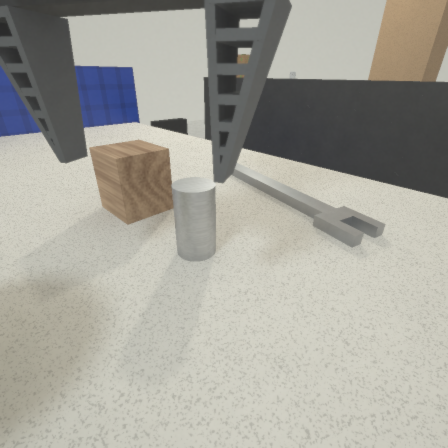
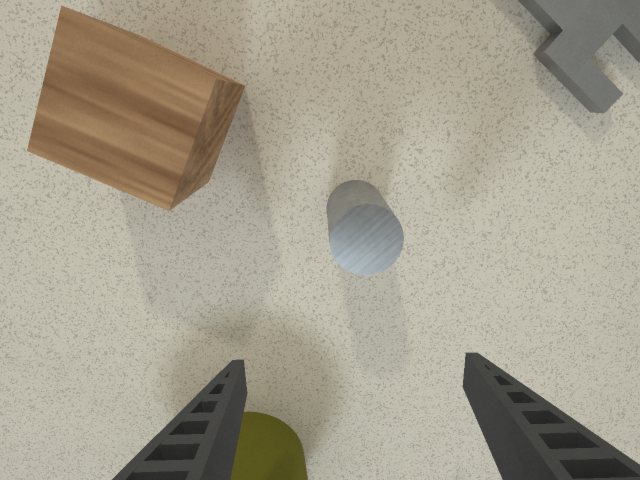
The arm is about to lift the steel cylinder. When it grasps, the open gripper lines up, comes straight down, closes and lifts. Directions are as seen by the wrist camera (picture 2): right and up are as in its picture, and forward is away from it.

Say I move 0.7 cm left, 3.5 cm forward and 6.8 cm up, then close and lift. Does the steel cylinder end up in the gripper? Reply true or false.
true
